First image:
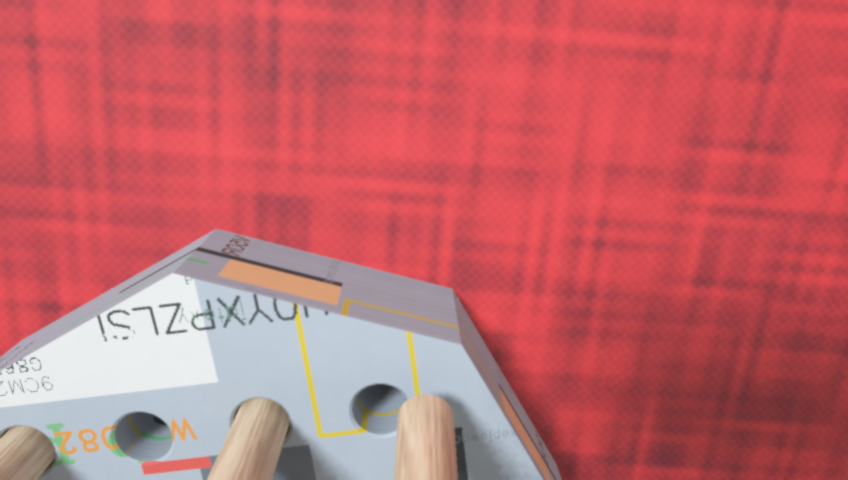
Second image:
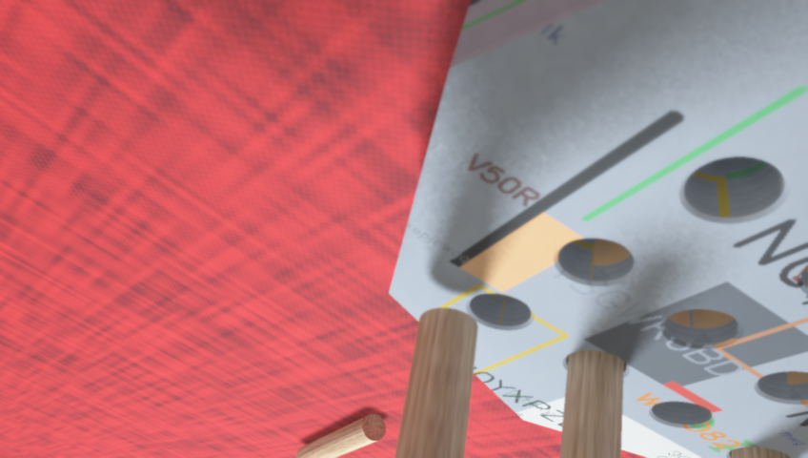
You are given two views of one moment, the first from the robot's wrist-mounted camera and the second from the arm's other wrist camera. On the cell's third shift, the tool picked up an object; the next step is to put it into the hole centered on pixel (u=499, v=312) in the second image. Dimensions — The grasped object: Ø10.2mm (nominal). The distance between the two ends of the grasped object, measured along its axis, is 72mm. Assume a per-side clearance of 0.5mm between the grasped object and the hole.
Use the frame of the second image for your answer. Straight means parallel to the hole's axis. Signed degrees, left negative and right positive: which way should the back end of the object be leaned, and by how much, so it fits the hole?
-4°
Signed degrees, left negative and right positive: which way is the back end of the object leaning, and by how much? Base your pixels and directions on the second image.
+4°
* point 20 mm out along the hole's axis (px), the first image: [375, 478]
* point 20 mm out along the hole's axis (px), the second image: [481, 418]
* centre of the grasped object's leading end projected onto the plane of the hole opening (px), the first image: [425, 398]
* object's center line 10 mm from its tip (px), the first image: [425, 455]
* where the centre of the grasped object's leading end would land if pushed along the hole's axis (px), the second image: [455, 293]
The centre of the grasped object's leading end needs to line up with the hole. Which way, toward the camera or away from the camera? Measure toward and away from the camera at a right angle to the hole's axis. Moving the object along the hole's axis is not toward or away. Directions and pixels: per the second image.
away
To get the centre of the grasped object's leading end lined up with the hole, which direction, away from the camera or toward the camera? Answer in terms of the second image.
away
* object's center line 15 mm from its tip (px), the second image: [436, 406]
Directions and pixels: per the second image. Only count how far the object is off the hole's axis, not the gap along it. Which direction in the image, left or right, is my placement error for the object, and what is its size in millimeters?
Left, 8.3 mm
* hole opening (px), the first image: [380, 411]
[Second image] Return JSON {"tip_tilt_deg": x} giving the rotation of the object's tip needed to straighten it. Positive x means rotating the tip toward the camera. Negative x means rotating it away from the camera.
{"tip_tilt_deg": 3}
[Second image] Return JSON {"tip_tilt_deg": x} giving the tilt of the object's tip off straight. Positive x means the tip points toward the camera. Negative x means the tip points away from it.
{"tip_tilt_deg": -3}
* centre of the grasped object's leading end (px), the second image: [448, 324]
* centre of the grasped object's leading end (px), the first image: [425, 417]
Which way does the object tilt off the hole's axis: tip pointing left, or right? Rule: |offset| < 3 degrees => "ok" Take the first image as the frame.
ok
